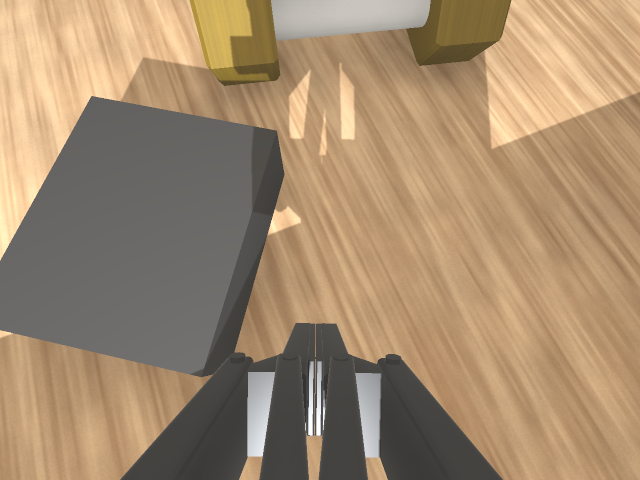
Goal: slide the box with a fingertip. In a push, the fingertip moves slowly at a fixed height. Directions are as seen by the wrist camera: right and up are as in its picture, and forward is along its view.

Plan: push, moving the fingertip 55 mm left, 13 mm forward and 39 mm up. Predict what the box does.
It slides along with almost no turn.

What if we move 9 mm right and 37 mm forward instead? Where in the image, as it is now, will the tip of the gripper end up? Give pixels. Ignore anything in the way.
(333, 327)

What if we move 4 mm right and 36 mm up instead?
(324, 267)

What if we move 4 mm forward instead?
(315, 348)

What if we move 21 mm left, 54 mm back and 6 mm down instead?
(232, 444)
